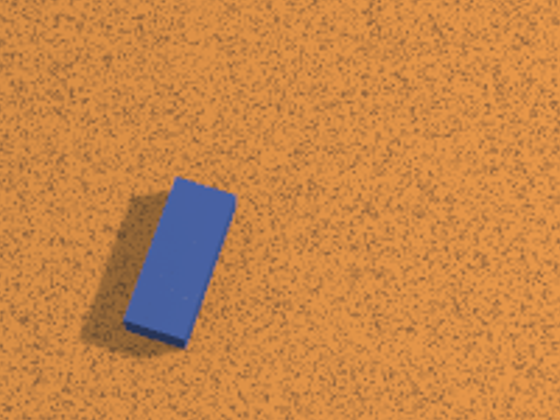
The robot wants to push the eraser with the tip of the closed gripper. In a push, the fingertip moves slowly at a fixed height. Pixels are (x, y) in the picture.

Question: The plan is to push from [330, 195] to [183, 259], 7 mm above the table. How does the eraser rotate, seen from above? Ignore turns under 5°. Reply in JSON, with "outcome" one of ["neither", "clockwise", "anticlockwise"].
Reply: {"outcome": "anticlockwise"}
